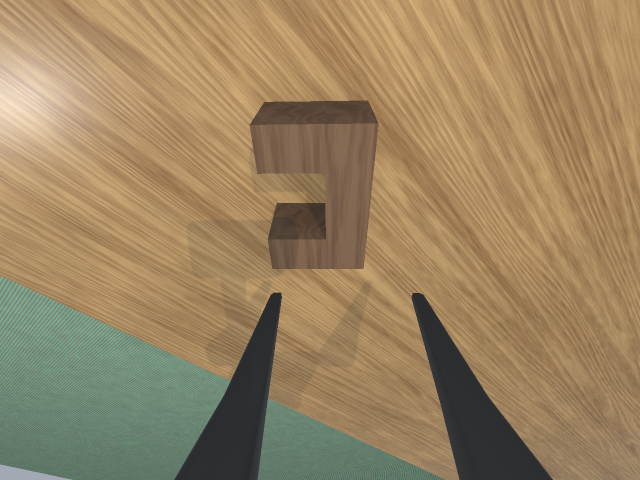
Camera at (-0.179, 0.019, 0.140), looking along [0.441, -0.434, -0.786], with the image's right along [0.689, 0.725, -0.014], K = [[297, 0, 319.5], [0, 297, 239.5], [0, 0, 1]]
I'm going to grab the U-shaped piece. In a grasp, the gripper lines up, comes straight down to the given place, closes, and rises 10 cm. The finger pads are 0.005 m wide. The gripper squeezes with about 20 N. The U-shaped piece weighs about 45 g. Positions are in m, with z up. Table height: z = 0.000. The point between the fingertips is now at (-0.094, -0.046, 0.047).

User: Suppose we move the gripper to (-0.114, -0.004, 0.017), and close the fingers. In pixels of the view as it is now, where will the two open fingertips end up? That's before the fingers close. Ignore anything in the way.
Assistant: (318, 183) and (452, 183)

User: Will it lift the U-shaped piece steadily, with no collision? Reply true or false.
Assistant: true

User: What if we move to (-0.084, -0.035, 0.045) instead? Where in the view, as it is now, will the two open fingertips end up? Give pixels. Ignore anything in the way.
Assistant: (312, 292) and (442, 293)
